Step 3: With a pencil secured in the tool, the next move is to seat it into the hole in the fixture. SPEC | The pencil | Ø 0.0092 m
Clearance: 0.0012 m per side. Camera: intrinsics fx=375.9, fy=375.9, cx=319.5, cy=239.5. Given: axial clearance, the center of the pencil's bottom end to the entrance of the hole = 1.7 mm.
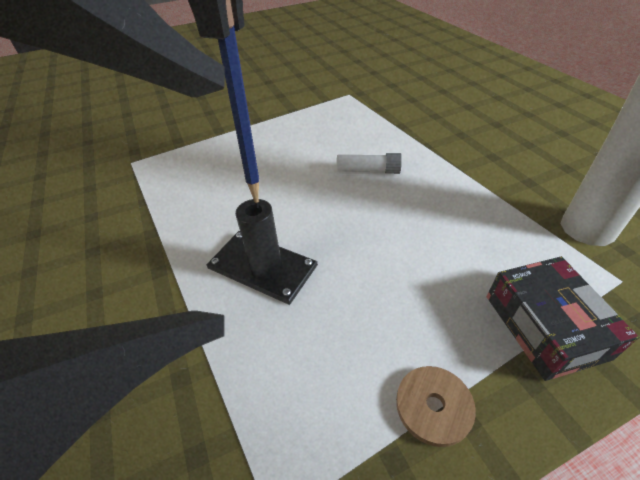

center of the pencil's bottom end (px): [257, 207]
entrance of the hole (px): [253, 210]
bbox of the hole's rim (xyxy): [245, 204, 262, 216]
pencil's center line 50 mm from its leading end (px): [245, 140]
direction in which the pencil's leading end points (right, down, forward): [0.03, 0.73, 0.69]
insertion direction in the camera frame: [0.04, 0.69, 0.72]
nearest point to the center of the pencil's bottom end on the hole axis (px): [253, 208]
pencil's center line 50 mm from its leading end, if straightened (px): [243, 142]
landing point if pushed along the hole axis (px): [258, 209]
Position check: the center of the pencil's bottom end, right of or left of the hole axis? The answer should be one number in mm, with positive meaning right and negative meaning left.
3.0
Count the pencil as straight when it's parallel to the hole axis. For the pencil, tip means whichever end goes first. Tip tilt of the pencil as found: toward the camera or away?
As found, the tip is tilted 3° toward the camera.
